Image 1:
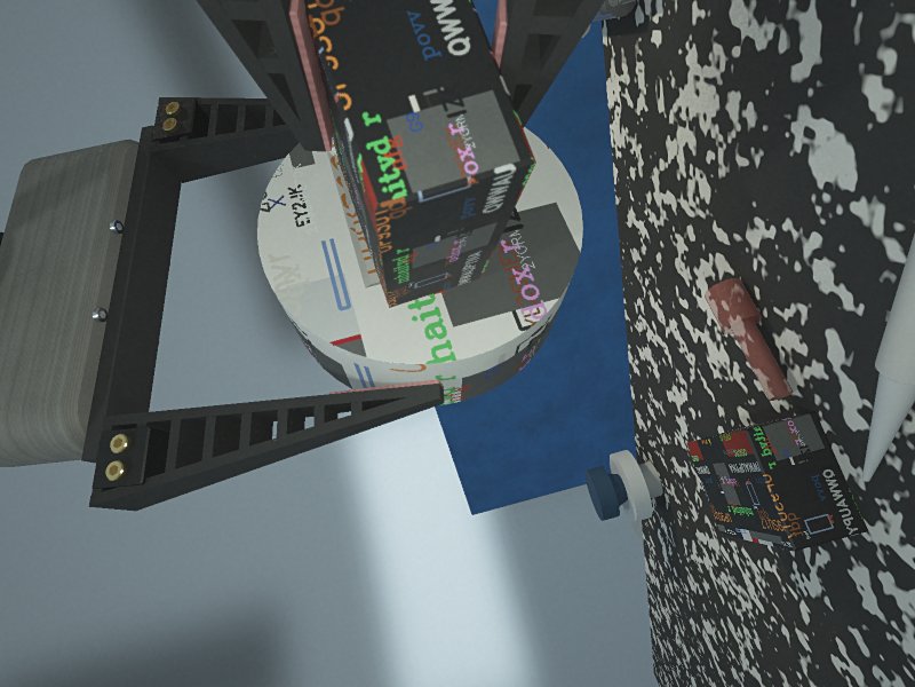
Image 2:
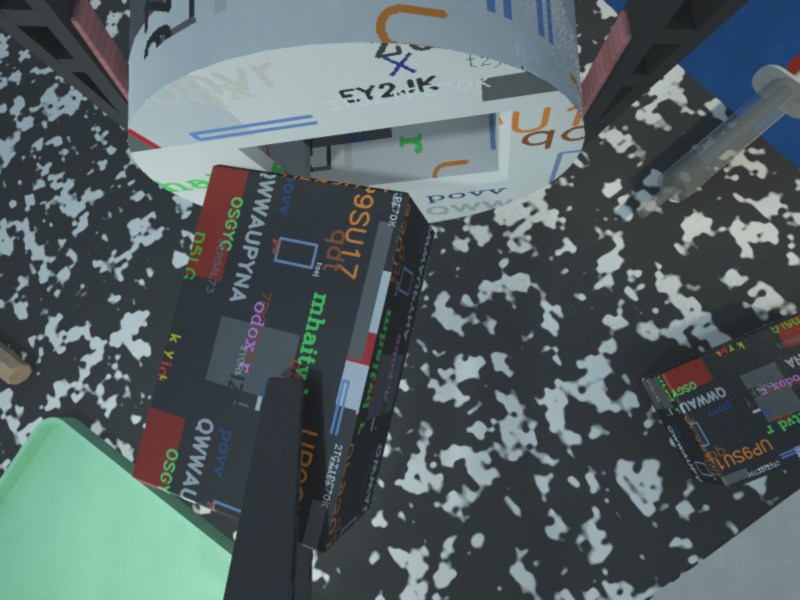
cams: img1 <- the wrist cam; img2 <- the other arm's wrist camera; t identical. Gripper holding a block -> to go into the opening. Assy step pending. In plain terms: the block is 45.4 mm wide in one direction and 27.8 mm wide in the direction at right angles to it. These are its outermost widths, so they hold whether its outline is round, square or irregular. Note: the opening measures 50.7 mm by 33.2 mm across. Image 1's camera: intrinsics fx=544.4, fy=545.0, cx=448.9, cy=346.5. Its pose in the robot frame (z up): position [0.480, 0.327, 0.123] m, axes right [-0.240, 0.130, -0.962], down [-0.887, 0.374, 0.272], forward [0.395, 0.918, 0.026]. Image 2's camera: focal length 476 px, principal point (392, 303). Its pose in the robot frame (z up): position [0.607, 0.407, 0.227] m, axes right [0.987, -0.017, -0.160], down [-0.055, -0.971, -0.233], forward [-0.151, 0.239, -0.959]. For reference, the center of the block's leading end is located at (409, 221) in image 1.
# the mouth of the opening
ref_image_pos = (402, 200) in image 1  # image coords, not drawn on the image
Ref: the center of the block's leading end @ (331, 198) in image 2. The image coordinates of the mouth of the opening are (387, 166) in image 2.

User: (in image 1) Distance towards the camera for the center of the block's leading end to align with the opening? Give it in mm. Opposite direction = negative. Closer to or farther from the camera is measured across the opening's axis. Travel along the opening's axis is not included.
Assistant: -13.3
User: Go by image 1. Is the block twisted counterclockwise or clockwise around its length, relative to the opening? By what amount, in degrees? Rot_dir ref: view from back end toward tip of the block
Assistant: counterclockwise, 3°
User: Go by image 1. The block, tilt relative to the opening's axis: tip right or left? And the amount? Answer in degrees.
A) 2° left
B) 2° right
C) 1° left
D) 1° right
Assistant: A
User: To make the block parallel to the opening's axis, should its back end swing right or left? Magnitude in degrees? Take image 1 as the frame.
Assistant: left, 2°
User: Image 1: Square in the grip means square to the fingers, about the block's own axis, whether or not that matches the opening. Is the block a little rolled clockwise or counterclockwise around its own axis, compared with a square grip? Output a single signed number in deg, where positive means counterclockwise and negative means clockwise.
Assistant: 21
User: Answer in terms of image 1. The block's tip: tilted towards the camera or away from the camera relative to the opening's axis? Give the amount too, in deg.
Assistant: away, 16°
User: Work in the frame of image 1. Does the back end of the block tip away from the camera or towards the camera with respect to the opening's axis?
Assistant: towards
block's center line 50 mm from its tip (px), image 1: (410, 127)
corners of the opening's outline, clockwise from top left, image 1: (333, 152), (430, 130), (478, 252), (370, 280)
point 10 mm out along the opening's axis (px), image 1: (400, 178)
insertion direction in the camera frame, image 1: [-0.01, 0.41, 0.91]
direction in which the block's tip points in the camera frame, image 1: [-0.08, 0.15, 0.99]
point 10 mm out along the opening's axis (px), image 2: (389, 208)
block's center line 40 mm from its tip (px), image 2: (290, 365)
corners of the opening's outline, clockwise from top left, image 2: (251, 151), (500, 117), (499, 178), (311, 199)
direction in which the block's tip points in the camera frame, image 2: [0.23, -0.97, 0.05]
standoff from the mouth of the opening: 6.4 mm
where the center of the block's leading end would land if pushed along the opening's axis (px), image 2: (331, 171)
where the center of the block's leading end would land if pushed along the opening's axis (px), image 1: (410, 235)
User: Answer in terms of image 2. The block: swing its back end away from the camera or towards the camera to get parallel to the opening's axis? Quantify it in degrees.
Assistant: towards, 4°
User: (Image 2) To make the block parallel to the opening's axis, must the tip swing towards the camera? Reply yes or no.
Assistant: no
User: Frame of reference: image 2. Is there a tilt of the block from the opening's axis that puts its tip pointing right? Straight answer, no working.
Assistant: yes
